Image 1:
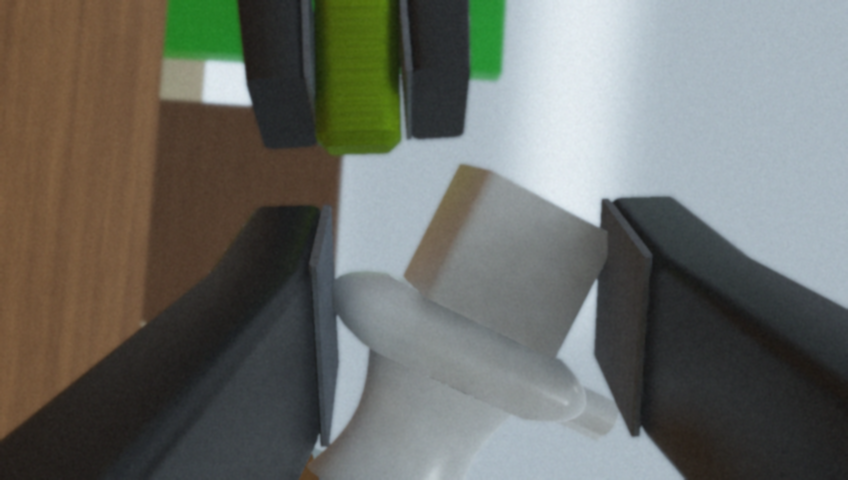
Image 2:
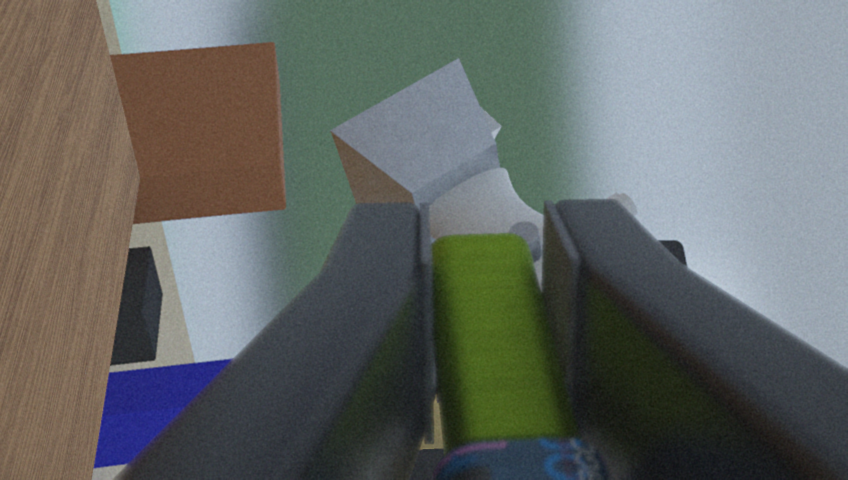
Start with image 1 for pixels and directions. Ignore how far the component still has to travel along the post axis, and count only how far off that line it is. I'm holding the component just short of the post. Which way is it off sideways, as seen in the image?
Right.

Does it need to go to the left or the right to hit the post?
left

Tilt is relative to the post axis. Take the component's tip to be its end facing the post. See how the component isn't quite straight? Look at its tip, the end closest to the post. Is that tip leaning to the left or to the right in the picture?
Right

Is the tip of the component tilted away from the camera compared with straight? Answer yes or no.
no

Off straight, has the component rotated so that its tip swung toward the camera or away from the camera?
Toward the camera

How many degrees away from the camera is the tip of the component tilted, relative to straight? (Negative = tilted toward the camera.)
-10°

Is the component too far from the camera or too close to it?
Too close to the camera, by 30 mm.
